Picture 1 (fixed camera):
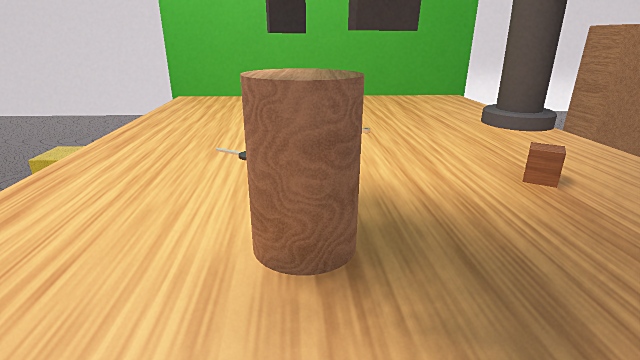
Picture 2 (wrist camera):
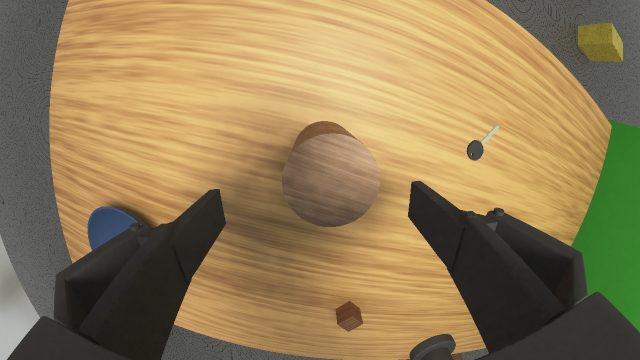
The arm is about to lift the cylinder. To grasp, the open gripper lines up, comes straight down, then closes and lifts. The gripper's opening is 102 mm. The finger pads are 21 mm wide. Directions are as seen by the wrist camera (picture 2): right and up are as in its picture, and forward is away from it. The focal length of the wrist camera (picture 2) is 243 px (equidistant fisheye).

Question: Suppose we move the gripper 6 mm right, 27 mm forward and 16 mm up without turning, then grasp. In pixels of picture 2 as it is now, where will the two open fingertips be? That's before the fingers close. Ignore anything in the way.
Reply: (246, 178) and (403, 172)

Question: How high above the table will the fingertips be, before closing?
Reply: 81 mm

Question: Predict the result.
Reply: It's held firmly, and lifts cleanly.

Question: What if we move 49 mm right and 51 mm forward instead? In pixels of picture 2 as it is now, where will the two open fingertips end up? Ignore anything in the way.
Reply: (314, 200) and (442, 193)

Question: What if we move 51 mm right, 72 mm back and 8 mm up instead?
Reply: (309, 211) and (579, 187)
